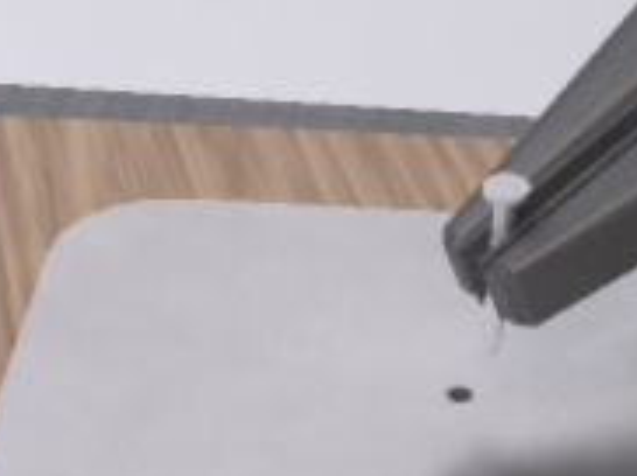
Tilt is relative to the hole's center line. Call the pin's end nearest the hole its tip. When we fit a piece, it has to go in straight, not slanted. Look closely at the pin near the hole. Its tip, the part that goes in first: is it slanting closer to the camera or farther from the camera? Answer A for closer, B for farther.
B
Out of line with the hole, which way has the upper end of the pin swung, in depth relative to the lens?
Toward the lens
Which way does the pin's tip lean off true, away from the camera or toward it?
Away
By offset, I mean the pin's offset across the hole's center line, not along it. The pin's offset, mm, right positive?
3.8 mm
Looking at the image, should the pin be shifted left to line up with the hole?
Yes
